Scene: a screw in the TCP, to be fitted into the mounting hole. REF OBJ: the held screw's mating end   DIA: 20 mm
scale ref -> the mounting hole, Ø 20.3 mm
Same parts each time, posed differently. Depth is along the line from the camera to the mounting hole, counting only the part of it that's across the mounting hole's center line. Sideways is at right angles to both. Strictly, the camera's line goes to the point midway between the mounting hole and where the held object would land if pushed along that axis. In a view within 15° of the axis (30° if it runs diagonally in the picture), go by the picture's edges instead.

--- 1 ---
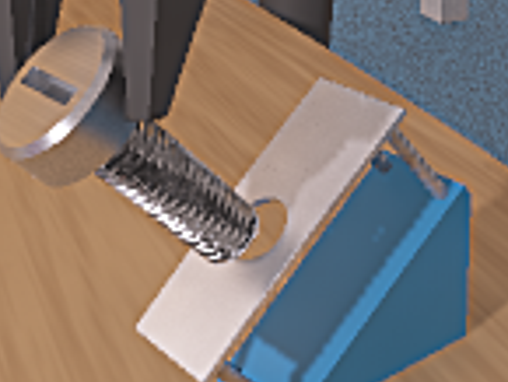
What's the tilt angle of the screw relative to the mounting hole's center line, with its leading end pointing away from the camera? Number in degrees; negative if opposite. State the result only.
0
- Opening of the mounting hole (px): [257, 227]
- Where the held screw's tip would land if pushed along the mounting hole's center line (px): [248, 249]

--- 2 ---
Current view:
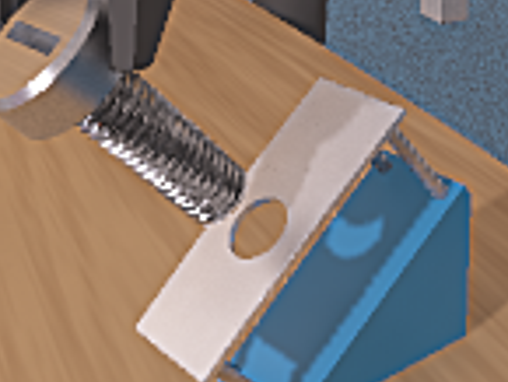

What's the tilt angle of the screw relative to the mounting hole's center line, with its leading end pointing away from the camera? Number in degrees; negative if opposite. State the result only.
0

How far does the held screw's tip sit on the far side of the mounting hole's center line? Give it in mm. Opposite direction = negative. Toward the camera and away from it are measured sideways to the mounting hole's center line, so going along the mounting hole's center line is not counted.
0.0
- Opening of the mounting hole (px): [257, 227]
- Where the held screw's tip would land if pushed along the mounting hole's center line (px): [257, 227]

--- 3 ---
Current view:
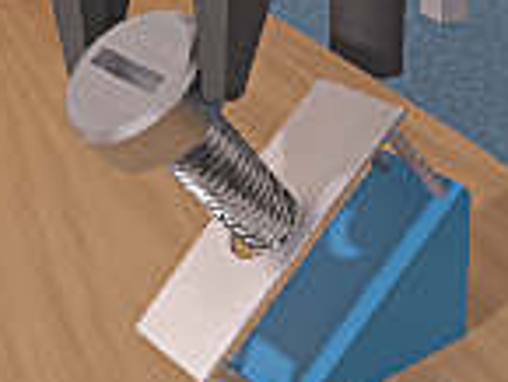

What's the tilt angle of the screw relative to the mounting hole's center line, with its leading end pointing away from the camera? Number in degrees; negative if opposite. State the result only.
7

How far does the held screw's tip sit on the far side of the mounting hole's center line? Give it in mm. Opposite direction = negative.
-4.3
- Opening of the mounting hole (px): [257, 227]
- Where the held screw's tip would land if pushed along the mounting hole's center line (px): [273, 225]

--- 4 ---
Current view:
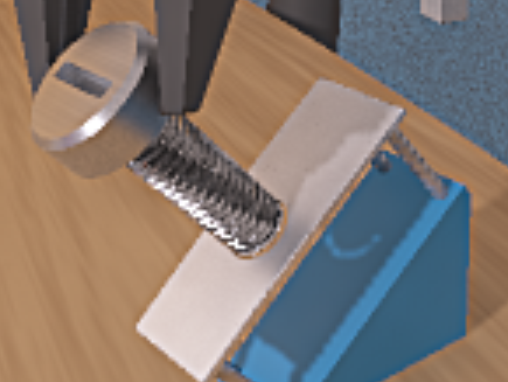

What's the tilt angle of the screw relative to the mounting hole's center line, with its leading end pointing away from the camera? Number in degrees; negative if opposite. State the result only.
0

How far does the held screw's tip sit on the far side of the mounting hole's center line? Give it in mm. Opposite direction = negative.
0.0
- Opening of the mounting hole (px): [257, 227]
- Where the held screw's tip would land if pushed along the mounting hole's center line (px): [257, 228]

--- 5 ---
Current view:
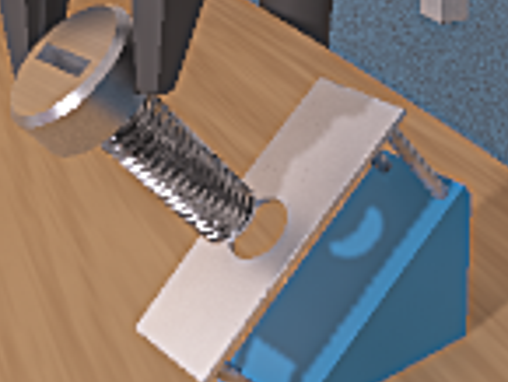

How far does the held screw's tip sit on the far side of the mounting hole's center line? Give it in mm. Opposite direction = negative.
7.4
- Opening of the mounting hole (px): [257, 227]
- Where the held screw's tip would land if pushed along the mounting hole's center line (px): [239, 223]

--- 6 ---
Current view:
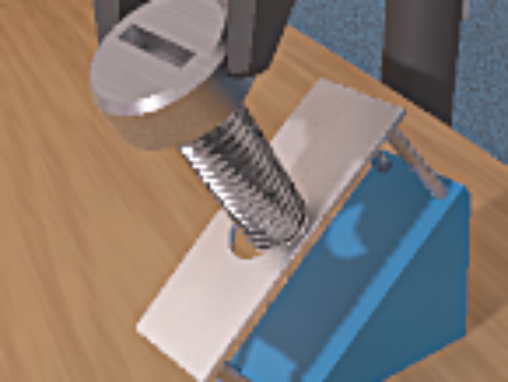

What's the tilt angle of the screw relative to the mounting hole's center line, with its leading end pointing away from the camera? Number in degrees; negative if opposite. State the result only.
6

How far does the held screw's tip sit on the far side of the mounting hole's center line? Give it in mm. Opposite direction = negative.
-7.4
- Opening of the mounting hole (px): [257, 227]
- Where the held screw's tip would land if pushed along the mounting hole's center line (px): [281, 227]

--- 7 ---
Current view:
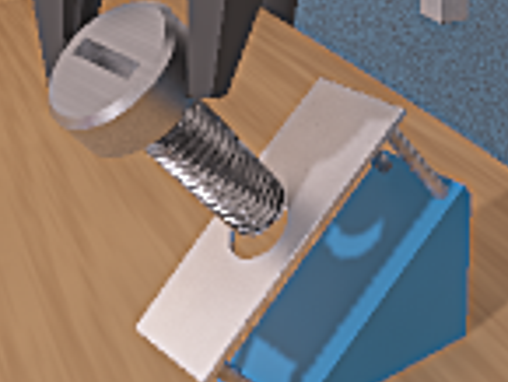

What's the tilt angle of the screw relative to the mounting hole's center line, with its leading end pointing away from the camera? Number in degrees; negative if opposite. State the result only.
5

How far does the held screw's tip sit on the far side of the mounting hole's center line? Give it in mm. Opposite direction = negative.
3.8
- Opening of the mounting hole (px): [257, 227]
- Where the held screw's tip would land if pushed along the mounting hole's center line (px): [261, 210]
